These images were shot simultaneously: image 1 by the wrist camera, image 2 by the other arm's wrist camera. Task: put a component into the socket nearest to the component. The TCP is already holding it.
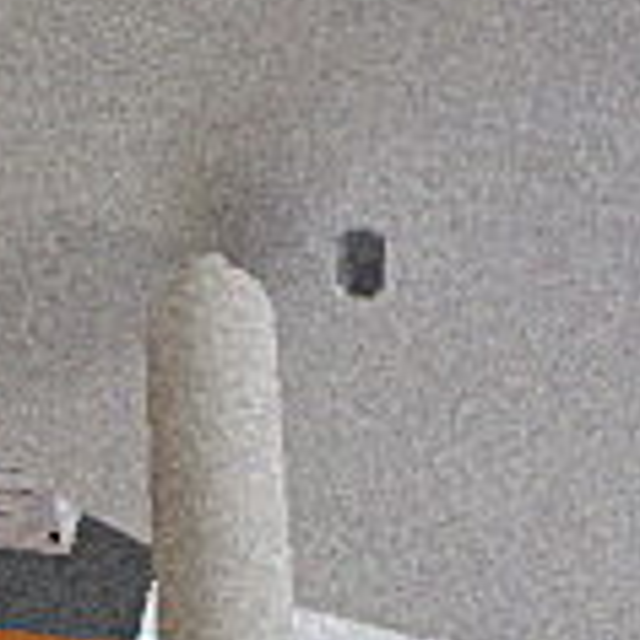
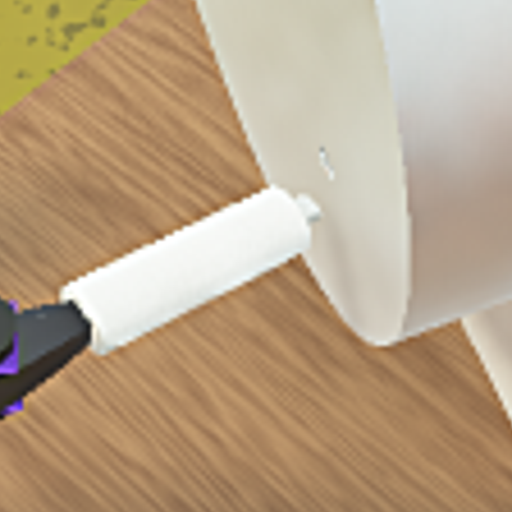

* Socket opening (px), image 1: (359, 264)
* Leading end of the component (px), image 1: (206, 276)
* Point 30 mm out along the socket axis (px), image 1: (275, 511)
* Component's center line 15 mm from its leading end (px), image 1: (215, 445)
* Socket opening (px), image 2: (325, 161)
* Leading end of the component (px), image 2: (312, 207)
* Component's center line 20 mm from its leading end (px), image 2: (205, 260)
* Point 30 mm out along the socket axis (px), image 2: (130, 228)
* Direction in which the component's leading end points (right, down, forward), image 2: [0.77, -0.44, 0.47]
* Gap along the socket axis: 3 mm
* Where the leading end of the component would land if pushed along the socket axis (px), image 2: (328, 201)
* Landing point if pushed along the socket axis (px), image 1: (214, 257)
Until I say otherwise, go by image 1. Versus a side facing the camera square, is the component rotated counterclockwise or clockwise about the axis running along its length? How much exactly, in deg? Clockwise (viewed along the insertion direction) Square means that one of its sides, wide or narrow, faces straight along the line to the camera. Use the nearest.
1° clockwise
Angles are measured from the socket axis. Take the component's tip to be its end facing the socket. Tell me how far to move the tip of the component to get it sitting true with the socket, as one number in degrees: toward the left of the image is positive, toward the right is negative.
-18°
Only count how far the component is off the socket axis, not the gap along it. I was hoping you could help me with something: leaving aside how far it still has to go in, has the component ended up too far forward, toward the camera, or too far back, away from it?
back
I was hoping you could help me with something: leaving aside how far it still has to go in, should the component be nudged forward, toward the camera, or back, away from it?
forward
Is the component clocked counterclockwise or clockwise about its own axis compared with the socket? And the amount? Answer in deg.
1° clockwise
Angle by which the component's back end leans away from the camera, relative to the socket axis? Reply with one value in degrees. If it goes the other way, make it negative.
+12
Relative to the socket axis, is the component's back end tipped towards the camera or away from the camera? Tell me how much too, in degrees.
12° away
